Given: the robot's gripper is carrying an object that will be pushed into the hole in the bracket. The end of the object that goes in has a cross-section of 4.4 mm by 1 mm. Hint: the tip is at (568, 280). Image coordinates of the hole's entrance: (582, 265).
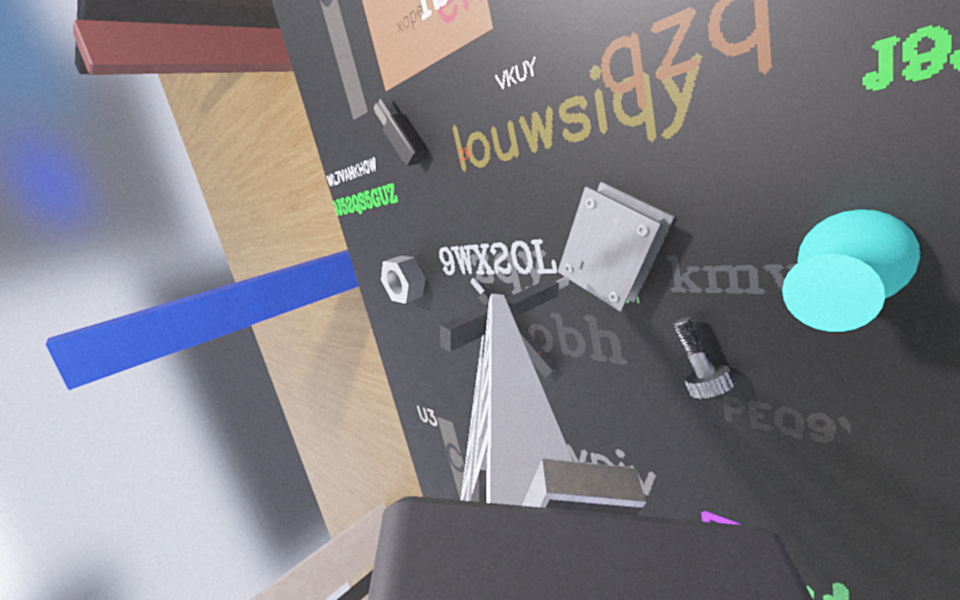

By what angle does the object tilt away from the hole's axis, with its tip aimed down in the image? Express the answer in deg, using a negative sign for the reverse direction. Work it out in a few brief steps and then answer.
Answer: Tip at (568, 280)
50 mm back along its center line: (500, 312)
If it were straight, that would be at (498, 316)
The difference has a component of 2.9 px up in the image
At about 2.41 px/mm, that's 2.9 / 2.41 = 1.2 mm
Its back end leans asin(1.2 / 50) = 1° that way, so its tip points down in the image
Answer: 1
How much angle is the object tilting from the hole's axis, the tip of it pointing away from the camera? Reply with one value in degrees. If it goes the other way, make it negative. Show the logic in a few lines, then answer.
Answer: If it were straight, the object would be seen about 40° from end-on
It's seen about 38° from end-on
Its back end leans 40 - 38 = 2° toward the camera, so its tip points away from the camera
Answer: 2
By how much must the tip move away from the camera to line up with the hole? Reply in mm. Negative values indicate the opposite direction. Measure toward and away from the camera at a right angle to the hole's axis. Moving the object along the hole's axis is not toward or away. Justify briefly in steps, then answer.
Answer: Tip at (568, 280), hole at (582, 265)
Gap along the axis ≈ 9.1 mm
Pushed straight in, it lands at (578, 274)
Its miss has a component of 7.2 px away from the camera
Scale that way ≈ 1.62 px/mm
Offset = 7.2 / 1.62 = 4.4 mm
Answer: -4.4
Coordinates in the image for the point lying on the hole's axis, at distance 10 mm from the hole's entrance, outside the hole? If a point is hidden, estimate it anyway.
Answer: (570, 271)
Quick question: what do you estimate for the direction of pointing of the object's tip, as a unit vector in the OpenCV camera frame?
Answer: [0.69, -0.30, 0.66]
